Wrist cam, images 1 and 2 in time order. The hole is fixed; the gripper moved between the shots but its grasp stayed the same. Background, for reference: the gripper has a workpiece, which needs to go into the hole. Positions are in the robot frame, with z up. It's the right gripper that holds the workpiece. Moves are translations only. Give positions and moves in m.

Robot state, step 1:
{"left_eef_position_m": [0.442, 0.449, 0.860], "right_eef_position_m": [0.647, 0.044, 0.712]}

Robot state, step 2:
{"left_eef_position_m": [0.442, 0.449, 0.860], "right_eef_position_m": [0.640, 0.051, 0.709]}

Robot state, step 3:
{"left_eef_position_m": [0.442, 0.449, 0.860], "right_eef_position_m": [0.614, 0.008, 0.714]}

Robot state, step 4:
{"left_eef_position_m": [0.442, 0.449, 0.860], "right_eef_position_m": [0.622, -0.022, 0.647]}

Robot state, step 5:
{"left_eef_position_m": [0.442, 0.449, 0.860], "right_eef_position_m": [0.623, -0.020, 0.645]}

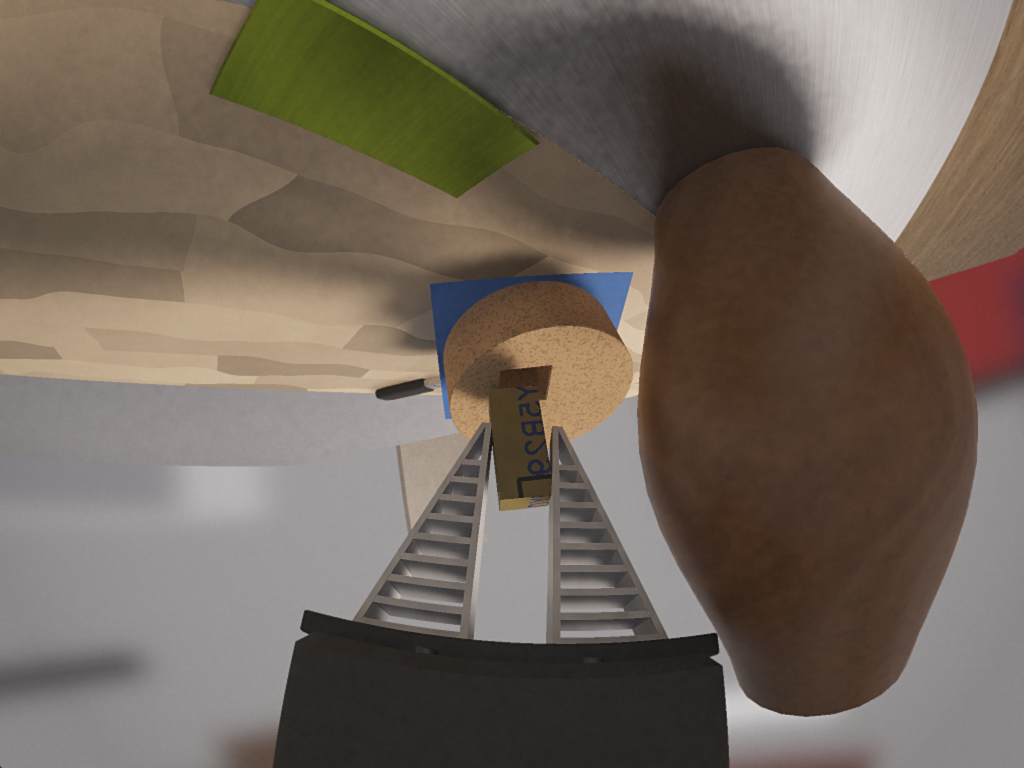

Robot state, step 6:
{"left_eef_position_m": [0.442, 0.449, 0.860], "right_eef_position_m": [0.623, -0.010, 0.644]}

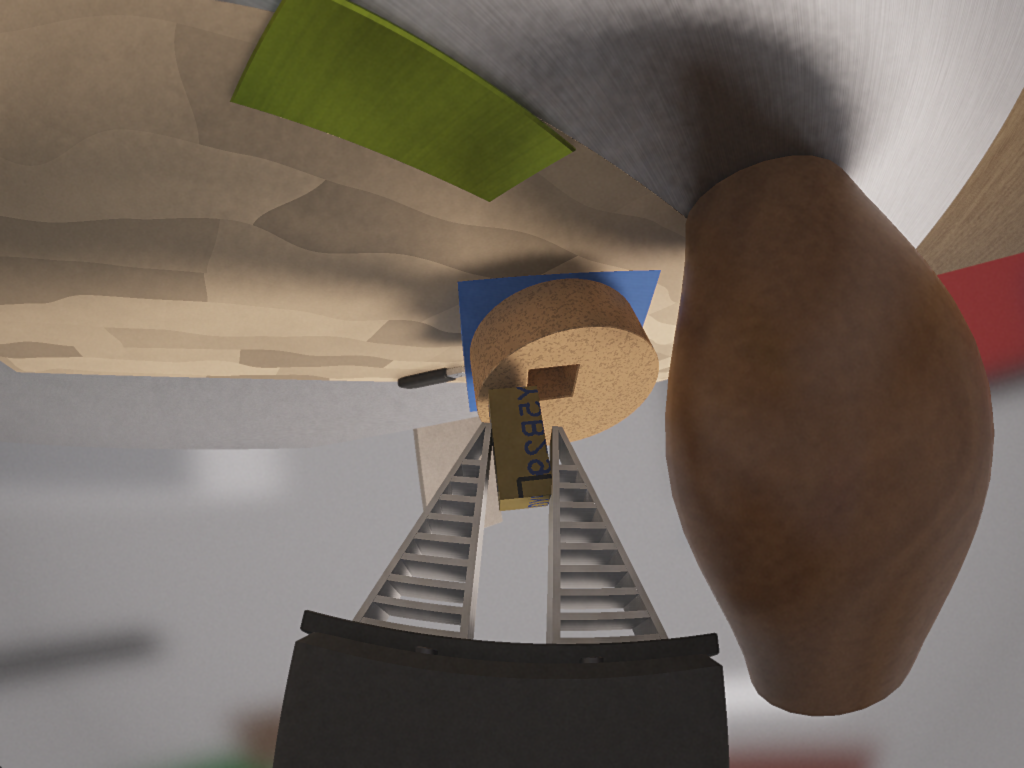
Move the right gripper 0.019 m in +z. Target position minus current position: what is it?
[0.000, 0.000, 0.019]
